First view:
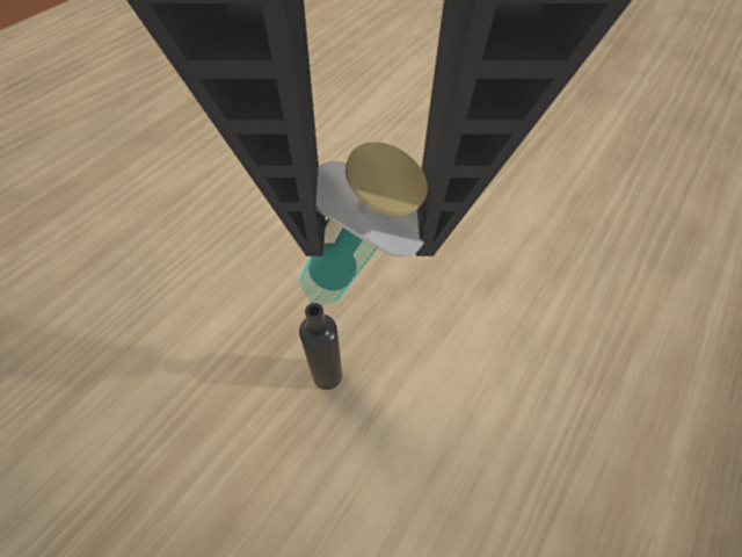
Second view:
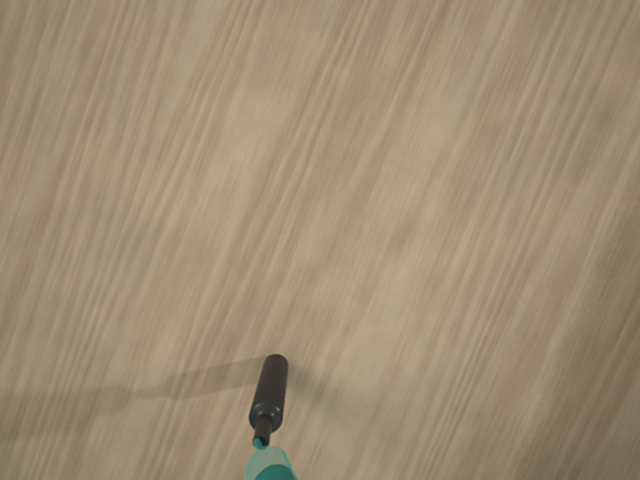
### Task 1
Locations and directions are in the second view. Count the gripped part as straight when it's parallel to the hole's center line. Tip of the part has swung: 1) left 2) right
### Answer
1
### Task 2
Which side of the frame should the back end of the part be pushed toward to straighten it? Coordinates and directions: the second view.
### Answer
Left
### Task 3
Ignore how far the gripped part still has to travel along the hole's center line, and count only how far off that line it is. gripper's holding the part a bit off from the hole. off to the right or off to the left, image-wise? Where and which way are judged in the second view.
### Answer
to the left
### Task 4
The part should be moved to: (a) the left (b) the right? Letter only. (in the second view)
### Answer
b
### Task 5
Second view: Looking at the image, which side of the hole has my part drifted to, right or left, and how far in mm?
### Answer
Left, 2.2 mm
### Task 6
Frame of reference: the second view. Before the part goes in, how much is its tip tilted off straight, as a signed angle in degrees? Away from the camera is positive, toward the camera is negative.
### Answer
+5°
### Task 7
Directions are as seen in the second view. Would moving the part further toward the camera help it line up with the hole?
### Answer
No
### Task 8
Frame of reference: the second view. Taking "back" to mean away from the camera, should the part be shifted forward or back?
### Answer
back
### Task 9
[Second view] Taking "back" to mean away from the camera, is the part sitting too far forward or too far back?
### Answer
too far forward
